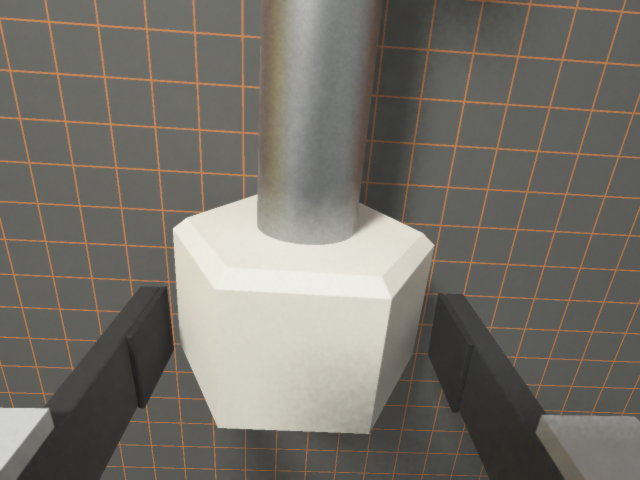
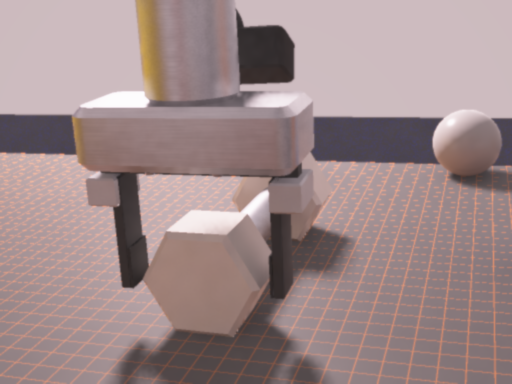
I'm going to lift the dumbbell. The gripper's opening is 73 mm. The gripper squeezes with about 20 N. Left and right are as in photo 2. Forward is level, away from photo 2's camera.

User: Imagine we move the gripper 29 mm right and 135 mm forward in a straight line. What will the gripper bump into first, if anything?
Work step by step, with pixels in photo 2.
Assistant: Path of the gripper's tip: [207, 285] to [260, 203]
Height above the table: 25 mm to 25 mm
After 120 mm, a finger hits the dumbbell at [316, 204].
Answer: The dumbbell
